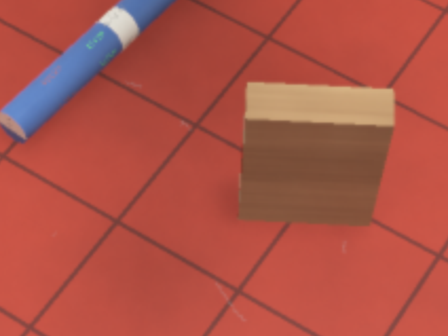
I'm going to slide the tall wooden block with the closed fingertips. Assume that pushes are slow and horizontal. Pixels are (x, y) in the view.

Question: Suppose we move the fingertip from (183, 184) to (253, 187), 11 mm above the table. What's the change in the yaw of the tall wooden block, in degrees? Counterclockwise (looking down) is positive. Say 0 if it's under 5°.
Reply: 0

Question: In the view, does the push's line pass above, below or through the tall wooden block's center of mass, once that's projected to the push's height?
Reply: Through it

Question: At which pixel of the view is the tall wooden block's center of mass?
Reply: (311, 158)
